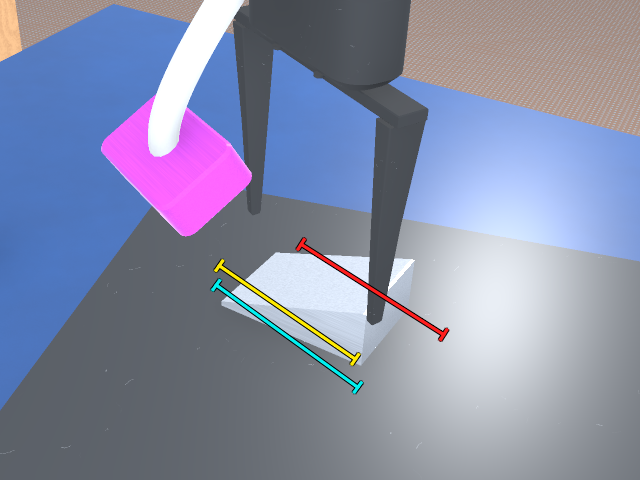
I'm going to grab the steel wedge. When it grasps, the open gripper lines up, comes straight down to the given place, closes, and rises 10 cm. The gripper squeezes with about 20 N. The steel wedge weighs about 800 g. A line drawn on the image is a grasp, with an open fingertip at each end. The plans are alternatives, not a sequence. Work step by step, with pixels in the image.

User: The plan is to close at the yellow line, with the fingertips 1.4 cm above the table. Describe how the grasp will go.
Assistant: Open fingertips: (219, 265) and (355, 359)
Way in: clear.
The fingers overlap it by 1.1 cm from their tips.
They meet a corner or a slope.
That's too steep for friction to hold.
Answer: It slips out as the fingers close.

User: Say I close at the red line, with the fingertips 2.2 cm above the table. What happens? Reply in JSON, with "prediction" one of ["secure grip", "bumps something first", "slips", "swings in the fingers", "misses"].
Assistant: Open fingertips: (301, 244) and (443, 334)
Way in: clear.
The fingers overlap it by 1.3 cm from their tips.
They meet a corner or a slope.
That's too steep for friction to hold.
Answer: {"prediction": "slips"}
